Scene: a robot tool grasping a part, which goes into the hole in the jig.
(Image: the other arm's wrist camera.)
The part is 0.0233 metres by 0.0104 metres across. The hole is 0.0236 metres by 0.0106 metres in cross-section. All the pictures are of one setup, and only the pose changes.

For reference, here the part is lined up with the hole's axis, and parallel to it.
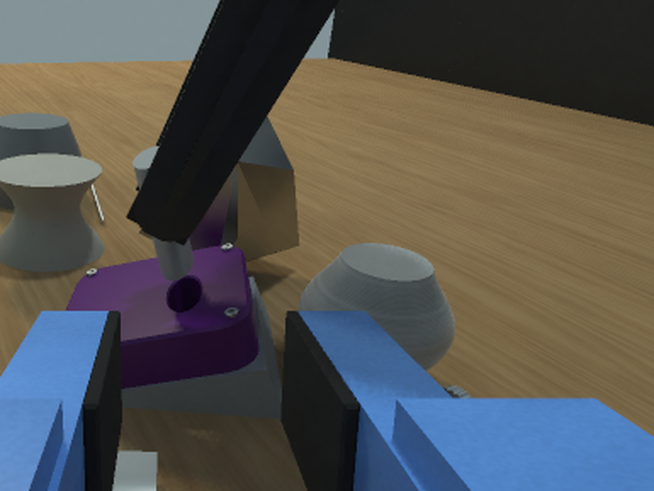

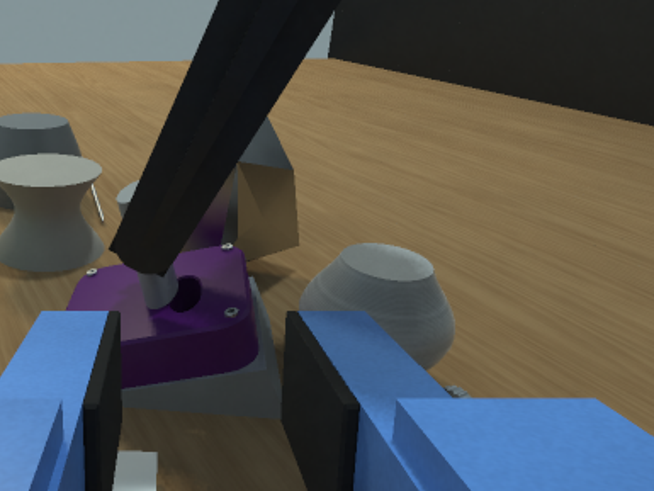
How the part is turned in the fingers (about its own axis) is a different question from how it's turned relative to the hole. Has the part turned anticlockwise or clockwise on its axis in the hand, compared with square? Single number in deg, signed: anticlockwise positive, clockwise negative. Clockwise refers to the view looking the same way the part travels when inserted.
0.0

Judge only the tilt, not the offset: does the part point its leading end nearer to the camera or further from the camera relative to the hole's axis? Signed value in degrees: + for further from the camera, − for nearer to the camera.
-2.4

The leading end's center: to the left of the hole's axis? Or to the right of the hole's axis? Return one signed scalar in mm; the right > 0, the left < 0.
-7

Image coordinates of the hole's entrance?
(184, 292)

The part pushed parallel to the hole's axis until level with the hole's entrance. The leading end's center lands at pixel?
(162, 293)

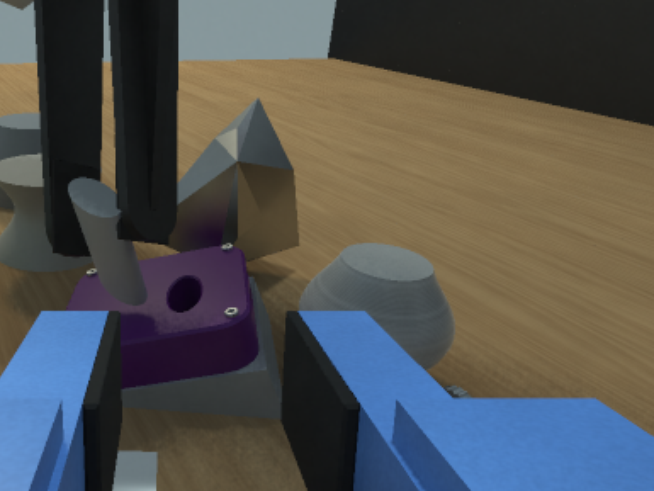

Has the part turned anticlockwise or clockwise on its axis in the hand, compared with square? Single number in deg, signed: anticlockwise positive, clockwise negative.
-25.1

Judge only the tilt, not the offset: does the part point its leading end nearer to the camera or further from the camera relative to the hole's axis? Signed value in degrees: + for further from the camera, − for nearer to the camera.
19.3

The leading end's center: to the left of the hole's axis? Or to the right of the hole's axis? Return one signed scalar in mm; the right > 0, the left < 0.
-18

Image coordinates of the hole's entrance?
(184, 292)

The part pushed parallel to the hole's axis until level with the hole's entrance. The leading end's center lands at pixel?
(129, 306)

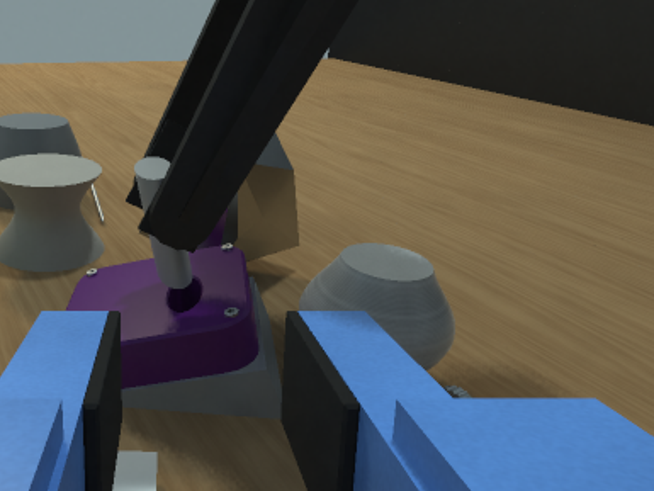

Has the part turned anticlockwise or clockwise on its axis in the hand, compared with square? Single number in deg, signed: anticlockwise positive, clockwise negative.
0.2

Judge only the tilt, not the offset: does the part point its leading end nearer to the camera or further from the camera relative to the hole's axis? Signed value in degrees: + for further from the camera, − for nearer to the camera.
2.1

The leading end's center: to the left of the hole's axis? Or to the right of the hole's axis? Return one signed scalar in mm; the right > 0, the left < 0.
-2

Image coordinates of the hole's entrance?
(184, 292)

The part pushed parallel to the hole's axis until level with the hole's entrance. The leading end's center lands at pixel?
(179, 292)

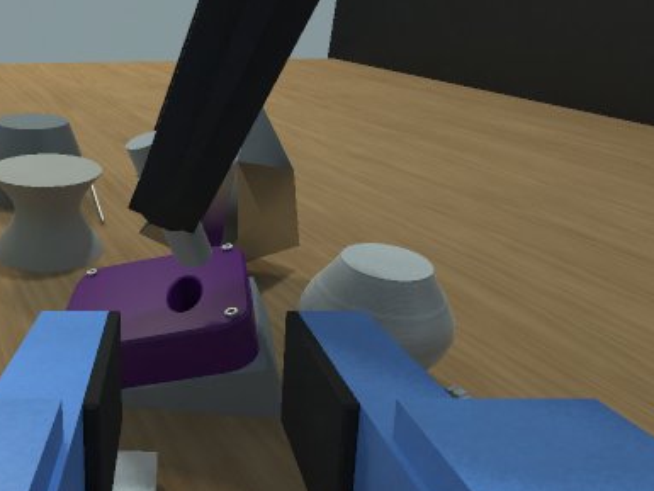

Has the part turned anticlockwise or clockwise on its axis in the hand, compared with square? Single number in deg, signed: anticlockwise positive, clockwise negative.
17.2

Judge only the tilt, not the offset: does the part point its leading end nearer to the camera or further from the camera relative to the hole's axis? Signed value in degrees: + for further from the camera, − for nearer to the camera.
-3.5

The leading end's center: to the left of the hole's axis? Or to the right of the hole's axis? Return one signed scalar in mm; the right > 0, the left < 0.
5

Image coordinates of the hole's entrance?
(184, 292)

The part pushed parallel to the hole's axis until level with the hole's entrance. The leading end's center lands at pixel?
(205, 309)

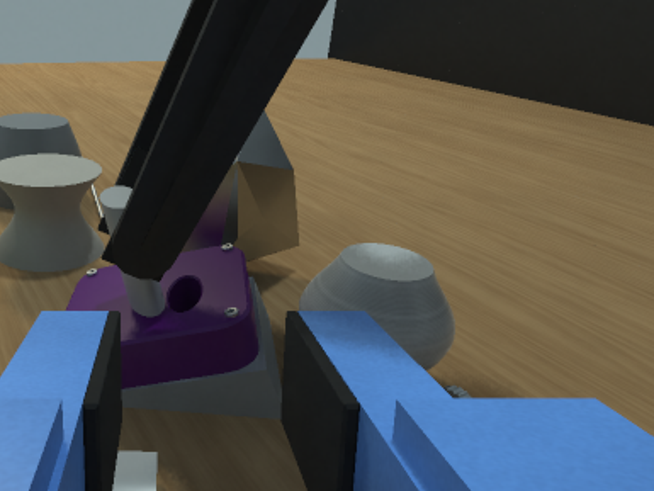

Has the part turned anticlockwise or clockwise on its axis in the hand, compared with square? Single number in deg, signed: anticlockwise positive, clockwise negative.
7.6

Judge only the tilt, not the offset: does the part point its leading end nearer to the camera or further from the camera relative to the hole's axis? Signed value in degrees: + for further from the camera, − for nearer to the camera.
0.1

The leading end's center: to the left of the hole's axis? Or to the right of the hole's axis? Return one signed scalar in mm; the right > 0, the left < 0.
-12

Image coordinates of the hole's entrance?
(184, 292)

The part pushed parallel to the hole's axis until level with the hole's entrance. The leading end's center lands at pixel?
(148, 306)

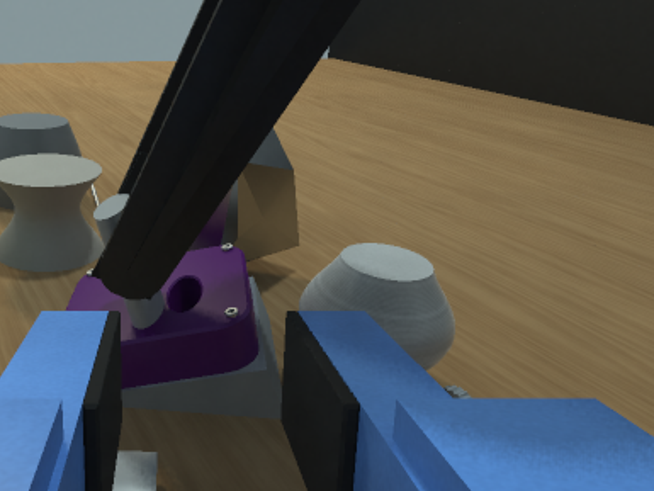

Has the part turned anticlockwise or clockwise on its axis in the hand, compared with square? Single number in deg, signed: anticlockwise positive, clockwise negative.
0.7

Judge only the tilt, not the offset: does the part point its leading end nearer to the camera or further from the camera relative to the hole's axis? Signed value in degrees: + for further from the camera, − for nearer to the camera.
-3.1

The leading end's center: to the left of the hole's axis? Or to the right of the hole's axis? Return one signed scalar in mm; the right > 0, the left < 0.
-12

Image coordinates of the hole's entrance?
(184, 292)

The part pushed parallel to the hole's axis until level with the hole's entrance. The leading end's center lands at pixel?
(148, 312)

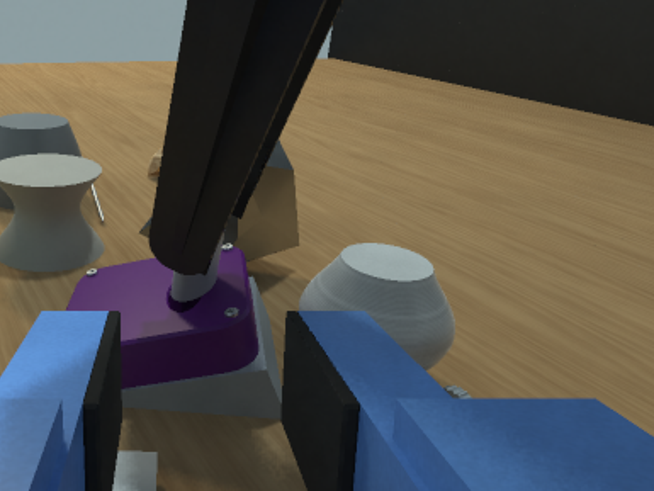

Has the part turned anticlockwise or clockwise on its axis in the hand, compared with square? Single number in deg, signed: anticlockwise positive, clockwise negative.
-4.3

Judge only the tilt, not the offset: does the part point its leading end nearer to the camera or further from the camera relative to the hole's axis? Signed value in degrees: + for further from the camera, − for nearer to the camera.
6.0

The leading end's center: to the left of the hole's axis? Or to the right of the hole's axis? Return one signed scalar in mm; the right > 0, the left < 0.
4

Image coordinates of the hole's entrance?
(184, 292)

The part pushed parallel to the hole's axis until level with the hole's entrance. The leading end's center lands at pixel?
(195, 291)
